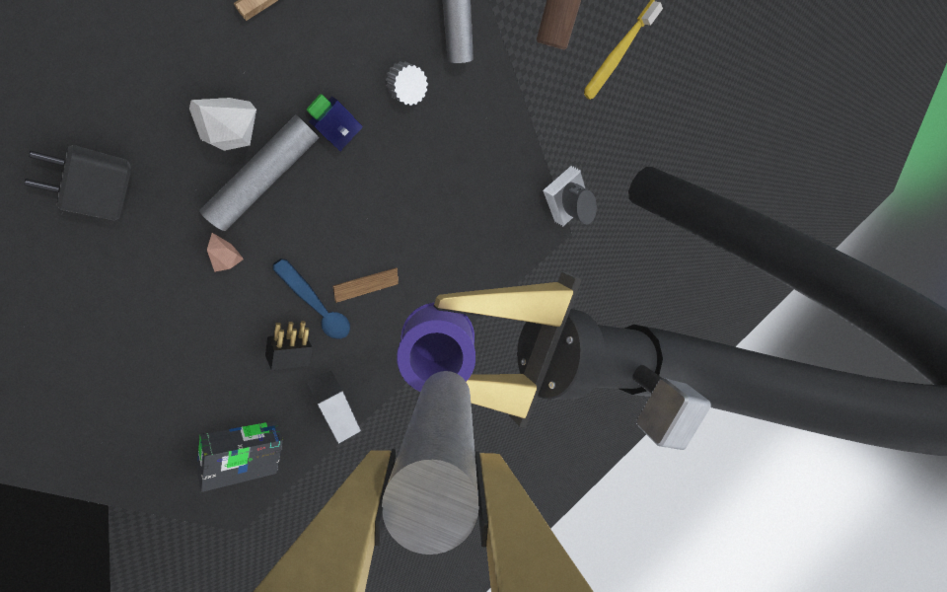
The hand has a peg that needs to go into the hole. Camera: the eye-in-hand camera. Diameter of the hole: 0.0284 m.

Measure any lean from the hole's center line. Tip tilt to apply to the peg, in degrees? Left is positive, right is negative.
+2.0°

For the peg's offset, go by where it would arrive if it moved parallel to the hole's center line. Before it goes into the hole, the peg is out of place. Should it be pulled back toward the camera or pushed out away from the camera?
Pulled back

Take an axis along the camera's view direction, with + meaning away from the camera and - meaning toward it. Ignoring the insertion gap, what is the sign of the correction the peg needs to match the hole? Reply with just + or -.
-

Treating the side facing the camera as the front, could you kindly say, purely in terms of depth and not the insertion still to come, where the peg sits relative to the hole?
Behind it

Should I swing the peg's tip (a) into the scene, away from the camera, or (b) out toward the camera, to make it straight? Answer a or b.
b

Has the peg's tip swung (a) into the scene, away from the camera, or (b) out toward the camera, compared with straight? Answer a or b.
a

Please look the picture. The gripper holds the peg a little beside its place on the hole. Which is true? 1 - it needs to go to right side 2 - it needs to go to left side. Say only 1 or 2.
2

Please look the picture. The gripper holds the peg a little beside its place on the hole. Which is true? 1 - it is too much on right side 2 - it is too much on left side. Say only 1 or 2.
1

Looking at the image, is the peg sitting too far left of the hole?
No
